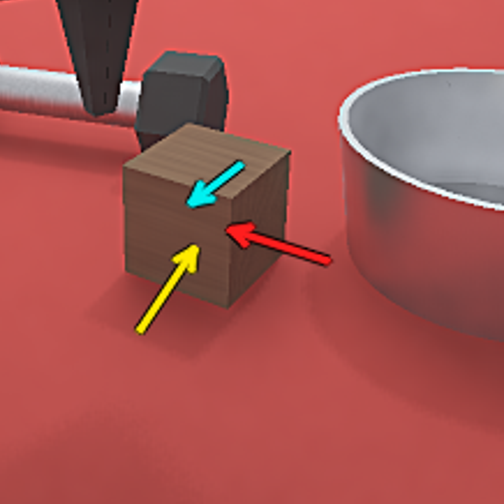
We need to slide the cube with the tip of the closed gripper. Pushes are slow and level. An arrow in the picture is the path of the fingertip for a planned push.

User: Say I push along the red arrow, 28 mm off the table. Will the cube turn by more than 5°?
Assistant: Yes
